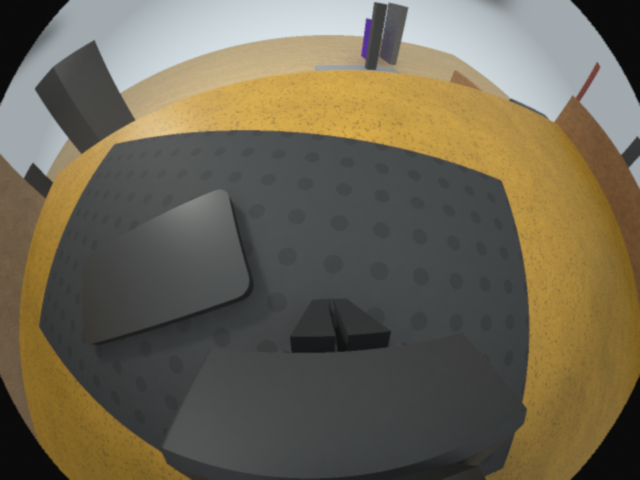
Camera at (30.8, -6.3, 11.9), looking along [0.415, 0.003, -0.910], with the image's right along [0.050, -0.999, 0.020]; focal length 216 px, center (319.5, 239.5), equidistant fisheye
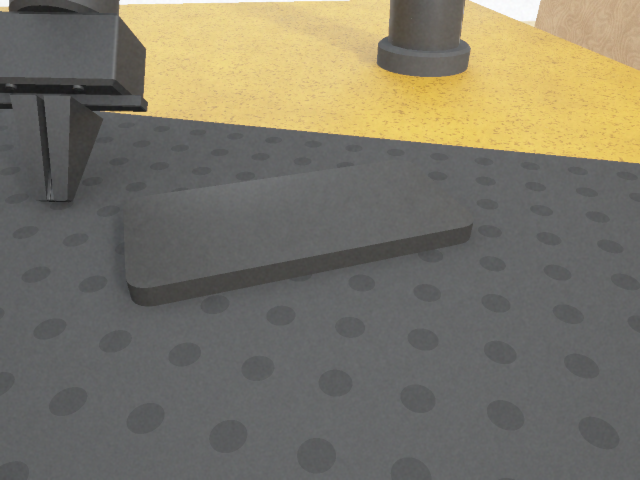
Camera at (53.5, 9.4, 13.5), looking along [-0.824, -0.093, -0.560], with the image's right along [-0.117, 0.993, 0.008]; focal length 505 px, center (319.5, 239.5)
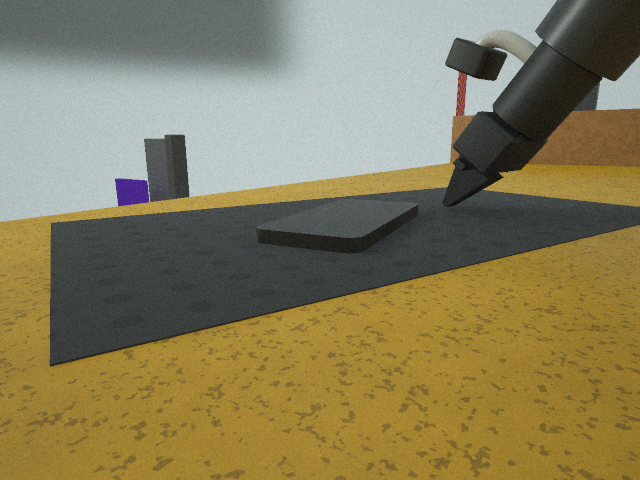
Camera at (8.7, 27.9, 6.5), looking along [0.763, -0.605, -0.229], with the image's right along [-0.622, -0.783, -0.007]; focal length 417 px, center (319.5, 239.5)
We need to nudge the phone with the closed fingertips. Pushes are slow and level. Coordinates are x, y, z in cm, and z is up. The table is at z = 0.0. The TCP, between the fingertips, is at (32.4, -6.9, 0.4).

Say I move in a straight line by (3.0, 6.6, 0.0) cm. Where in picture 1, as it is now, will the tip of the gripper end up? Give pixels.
(222, 244)

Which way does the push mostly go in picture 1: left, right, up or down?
left

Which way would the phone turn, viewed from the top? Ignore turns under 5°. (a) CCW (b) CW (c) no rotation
a

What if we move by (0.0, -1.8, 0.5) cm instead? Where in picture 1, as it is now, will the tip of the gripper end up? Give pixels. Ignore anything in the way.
(363, 302)
